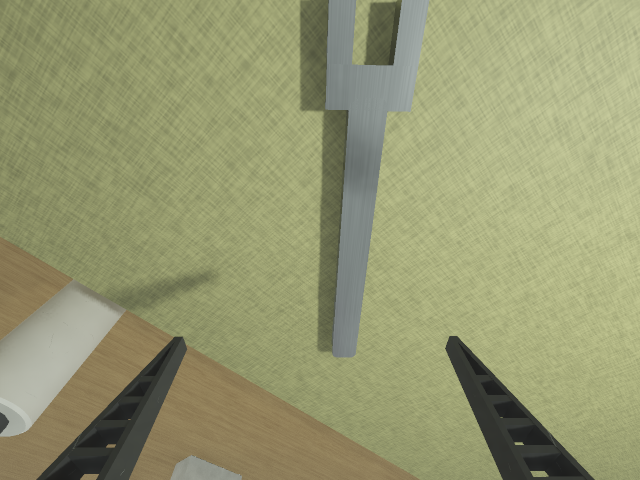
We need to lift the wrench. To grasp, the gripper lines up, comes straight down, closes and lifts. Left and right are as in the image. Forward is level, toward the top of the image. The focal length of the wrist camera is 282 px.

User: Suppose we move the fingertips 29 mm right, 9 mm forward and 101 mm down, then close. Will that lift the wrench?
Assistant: Yes
